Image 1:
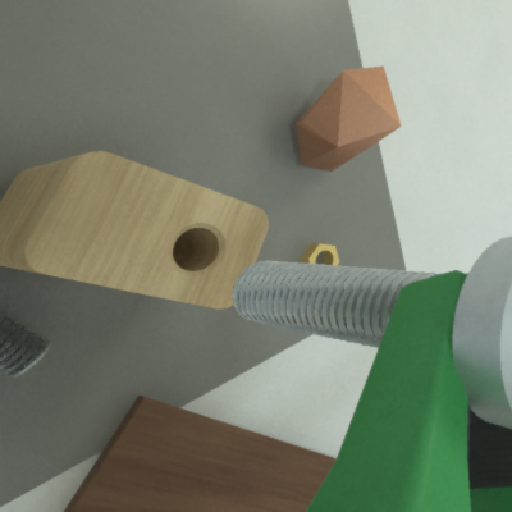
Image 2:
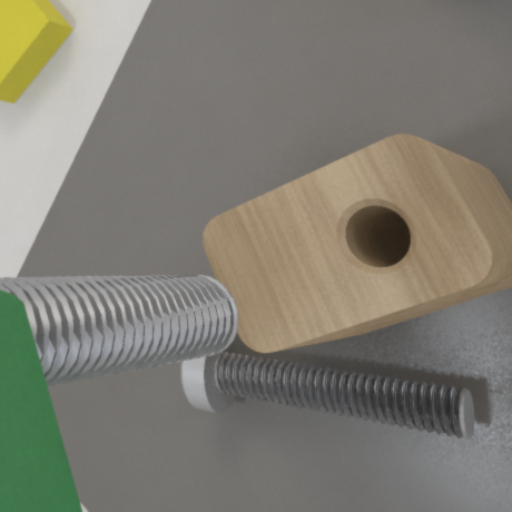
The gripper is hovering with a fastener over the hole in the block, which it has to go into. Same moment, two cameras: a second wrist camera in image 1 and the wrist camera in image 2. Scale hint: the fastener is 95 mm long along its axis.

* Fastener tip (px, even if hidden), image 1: (260, 290)
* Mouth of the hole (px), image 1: (198, 249)
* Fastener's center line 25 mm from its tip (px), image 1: (314, 297)
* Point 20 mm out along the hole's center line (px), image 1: (222, 250)
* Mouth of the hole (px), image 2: (375, 236)
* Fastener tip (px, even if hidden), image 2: (203, 314)
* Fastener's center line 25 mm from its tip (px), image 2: (134, 321)
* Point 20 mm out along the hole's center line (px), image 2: (350, 233)
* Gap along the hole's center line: 83.4 mm
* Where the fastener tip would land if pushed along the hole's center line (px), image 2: (346, 300)
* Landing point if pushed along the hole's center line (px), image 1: (142, 274)
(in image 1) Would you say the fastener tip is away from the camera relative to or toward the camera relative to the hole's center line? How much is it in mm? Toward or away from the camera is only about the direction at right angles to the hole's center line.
Toward, 16.8 mm
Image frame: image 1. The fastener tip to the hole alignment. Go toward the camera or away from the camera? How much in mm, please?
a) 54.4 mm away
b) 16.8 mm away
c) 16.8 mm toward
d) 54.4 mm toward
b
